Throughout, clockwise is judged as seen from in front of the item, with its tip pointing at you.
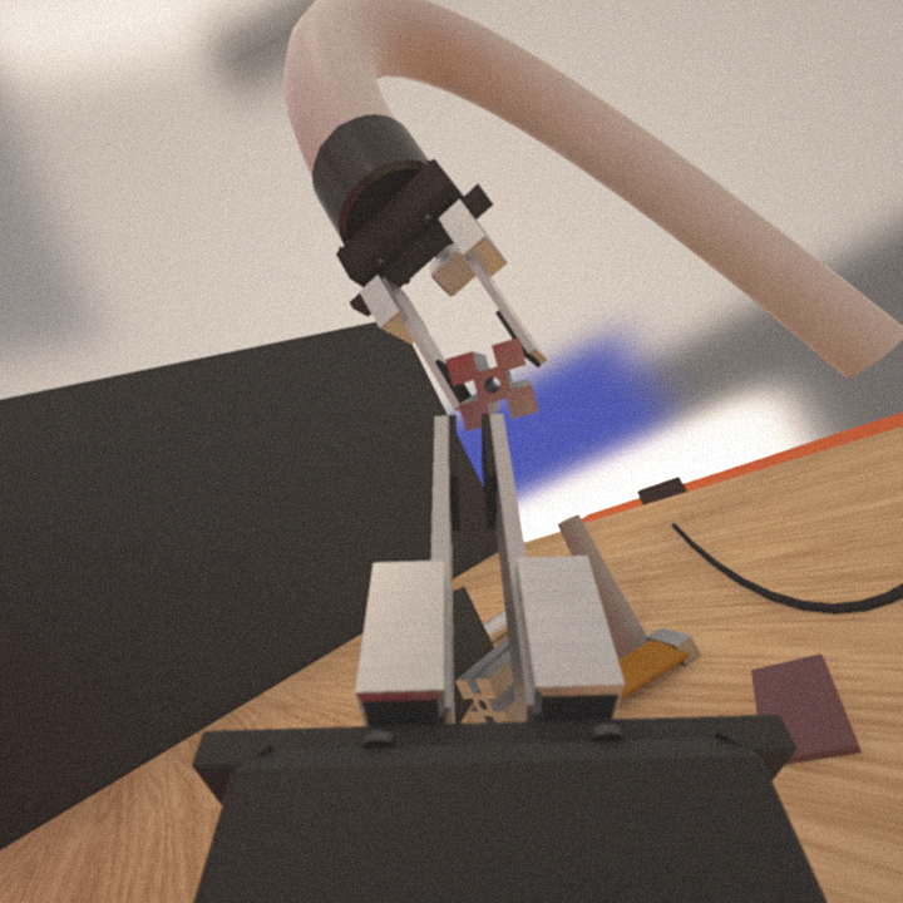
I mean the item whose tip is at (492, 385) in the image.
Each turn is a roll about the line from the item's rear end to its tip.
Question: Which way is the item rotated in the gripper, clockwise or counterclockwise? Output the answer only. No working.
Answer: clockwise
